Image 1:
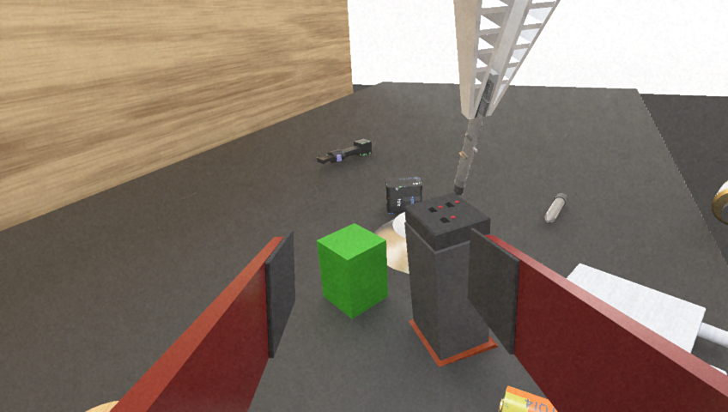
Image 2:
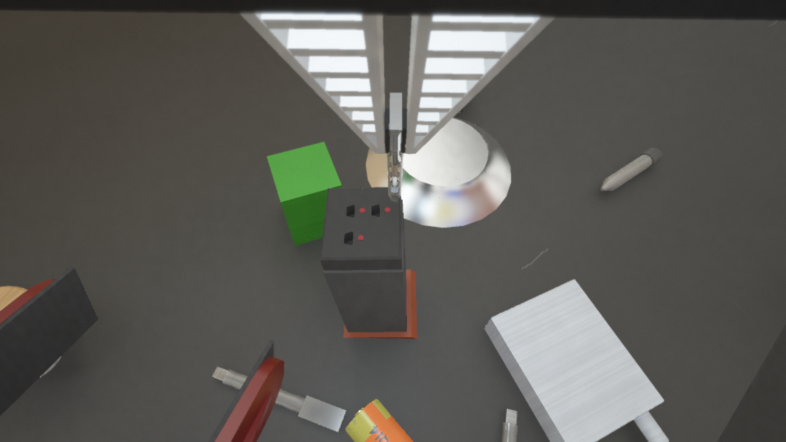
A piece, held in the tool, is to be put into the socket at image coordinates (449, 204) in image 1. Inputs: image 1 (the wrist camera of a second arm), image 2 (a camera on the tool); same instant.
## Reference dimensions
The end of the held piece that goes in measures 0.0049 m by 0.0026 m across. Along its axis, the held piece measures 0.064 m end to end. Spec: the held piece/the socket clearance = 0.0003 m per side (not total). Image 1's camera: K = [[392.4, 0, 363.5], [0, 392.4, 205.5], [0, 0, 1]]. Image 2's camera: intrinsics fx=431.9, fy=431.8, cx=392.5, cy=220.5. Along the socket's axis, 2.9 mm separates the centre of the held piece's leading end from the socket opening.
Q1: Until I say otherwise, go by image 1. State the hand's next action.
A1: Swing the piece's back end 11.4° left and 14.6° to the far side, pivoting on its tip. Shift the piece 4.0 mm left and 7.3 mm to the near side. Then slide it straight in.
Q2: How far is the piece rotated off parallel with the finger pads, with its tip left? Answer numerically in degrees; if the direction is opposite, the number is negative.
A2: 0.0
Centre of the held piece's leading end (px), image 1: (457, 192)
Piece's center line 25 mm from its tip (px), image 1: (468, 151)
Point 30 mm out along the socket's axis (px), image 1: (447, 146)
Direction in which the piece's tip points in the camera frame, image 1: [-0.03, 0.72, 0.69]
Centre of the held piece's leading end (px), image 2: (394, 196)
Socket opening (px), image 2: (375, 210)
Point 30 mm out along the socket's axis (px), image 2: (367, 156)
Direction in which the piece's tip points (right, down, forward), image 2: [0.00, 0.25, 0.97]
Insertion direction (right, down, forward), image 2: [0.05, 0.54, 0.84]
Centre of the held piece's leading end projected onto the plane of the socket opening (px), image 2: (394, 200)
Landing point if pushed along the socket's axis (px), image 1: (457, 197)
